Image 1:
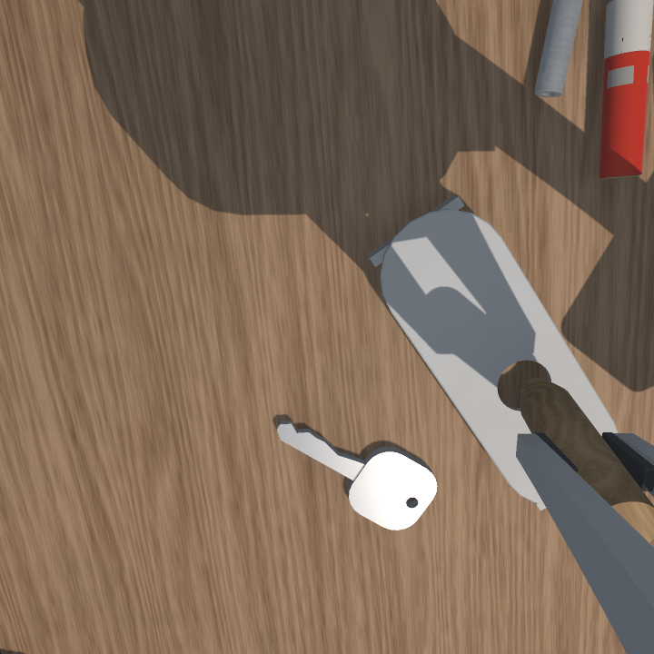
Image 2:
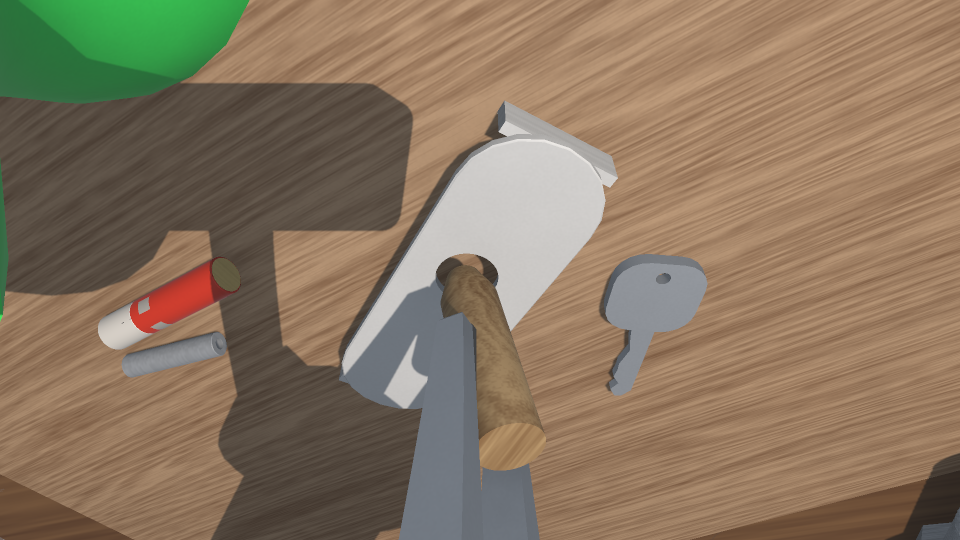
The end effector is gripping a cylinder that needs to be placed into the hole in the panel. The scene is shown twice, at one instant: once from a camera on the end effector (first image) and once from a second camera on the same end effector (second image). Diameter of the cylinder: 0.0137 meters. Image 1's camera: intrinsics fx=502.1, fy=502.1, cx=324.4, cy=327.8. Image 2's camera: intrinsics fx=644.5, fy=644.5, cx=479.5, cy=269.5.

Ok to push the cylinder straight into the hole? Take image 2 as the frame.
Not yet. Swing the cylinder's tail end 11 degrees left and 4 degrees to the far side, pivoting on its tip. Shift the cylinder 0.8 mm right and 2.0 mm to the far side. Then guide it straight in.
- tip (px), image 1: [535, 390]
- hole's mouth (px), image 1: [524, 386]
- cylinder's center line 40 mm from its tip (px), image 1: [600, 489]
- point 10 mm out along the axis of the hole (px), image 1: [538, 398]
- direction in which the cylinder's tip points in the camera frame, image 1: [0.03, -0.42, 0.90]
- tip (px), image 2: [463, 279]
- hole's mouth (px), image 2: [466, 277]
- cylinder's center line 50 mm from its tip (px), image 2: [509, 444]
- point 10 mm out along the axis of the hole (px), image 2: [466, 305]
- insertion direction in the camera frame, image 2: [0.00, -0.66, 0.75]
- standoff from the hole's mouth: 2.8 mm
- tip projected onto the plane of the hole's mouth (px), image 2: [463, 271]
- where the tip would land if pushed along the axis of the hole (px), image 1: [531, 386]
